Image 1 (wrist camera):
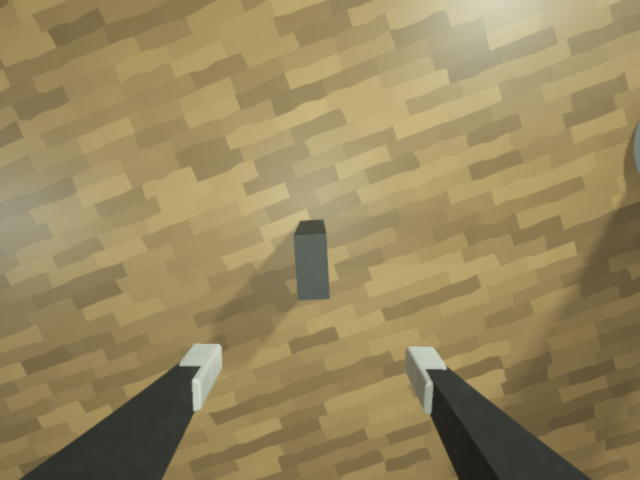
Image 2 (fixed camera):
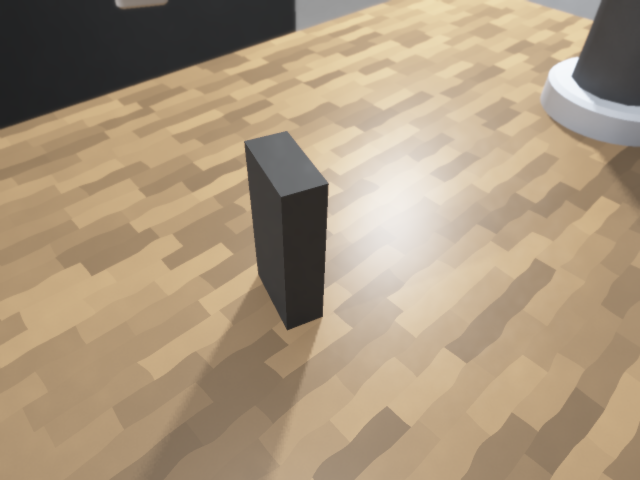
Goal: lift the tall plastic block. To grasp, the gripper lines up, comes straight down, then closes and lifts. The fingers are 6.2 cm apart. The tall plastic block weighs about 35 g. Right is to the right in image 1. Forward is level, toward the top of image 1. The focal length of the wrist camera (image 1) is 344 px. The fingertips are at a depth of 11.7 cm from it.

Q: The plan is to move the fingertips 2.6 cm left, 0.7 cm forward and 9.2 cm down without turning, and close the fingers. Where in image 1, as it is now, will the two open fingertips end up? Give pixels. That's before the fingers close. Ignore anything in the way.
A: [219, 269] and [322, 271]

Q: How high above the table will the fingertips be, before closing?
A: 3.8 cm

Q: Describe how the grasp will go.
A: A finger hits the tall plastic block on the way in.

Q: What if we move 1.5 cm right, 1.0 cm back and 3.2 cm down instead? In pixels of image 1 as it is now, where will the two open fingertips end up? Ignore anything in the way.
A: [277, 342] and [420, 344]

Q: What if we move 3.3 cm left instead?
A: [123, 357] and [306, 359]

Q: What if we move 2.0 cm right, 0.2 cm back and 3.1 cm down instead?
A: [288, 323] and [432, 325]

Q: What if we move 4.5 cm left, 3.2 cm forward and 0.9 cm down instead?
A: [94, 257] and [272, 260]
